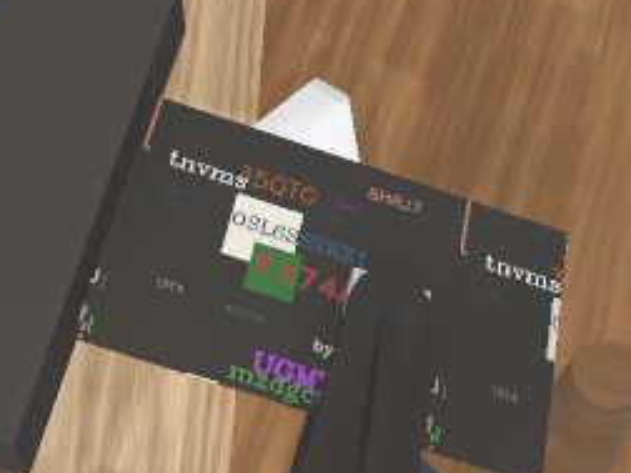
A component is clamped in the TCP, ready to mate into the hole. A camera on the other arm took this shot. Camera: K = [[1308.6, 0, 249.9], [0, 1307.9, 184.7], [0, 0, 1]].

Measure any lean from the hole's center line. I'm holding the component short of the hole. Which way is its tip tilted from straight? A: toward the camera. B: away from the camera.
A

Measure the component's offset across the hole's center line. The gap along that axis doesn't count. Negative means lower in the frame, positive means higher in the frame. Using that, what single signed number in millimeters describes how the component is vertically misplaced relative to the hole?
-7.5 mm

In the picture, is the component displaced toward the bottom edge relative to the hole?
Yes

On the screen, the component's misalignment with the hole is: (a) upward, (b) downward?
(b) downward

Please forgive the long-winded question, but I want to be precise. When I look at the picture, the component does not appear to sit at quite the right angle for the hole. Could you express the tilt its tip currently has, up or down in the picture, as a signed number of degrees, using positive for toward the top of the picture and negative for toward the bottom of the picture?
+6°

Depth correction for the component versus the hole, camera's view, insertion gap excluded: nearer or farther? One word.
farther

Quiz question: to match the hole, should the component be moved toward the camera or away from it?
Away from it

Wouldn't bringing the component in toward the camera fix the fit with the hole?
No
